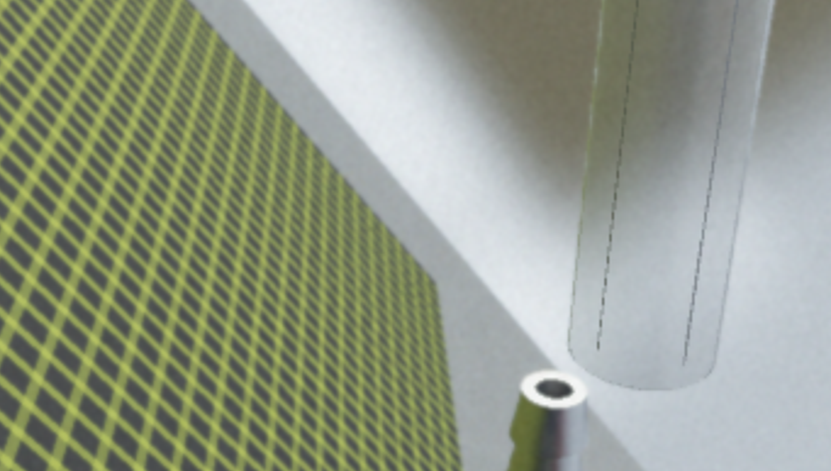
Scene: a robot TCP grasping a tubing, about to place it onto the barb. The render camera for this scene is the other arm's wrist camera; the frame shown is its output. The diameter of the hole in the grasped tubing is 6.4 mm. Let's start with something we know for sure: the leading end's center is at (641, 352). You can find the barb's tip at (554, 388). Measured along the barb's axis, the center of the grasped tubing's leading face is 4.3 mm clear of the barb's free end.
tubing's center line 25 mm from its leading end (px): (685, 12)
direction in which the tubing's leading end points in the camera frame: [-0.10, 0.90, 0.43]
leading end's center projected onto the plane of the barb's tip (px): (633, 403)
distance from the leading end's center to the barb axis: 5.9 mm
